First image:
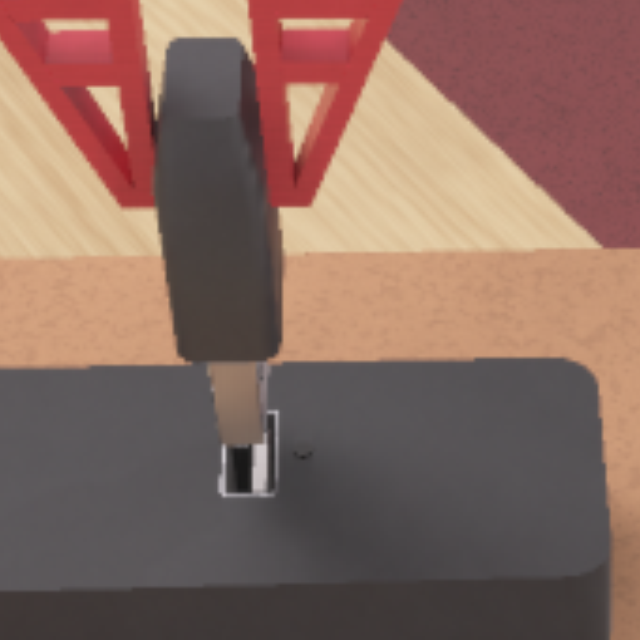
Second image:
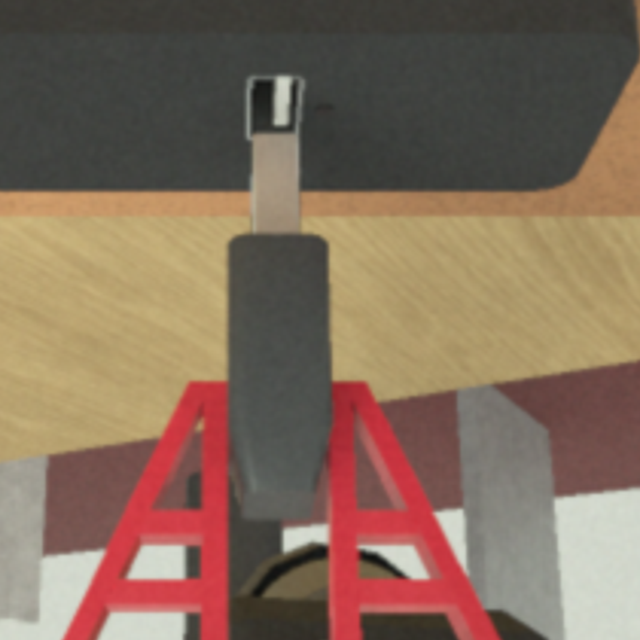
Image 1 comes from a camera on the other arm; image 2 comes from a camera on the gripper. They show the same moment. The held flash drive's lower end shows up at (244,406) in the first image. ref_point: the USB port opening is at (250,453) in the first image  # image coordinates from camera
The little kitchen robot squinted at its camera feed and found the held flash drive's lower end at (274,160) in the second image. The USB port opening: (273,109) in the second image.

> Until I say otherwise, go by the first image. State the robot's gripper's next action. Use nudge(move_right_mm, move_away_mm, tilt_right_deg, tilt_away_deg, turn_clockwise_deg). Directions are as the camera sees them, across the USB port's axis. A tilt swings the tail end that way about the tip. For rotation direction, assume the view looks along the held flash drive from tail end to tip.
nudge(0.0, 0.1, 0, 0, 0)
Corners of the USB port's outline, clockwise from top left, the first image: (227,413), (276,412), (274,494), (223,495)
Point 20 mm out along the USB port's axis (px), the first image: (229,286)
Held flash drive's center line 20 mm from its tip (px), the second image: (276,343)
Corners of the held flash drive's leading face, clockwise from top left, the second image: (253,131), (298,131), (293,186), (251,186)
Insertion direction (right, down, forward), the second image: [0.00, -0.94, 0.33]
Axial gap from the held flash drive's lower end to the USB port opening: 6 mm
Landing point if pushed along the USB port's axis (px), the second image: (273,109)
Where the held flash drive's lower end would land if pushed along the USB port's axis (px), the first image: (250,453)
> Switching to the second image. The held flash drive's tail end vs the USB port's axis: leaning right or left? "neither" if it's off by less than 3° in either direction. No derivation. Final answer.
neither
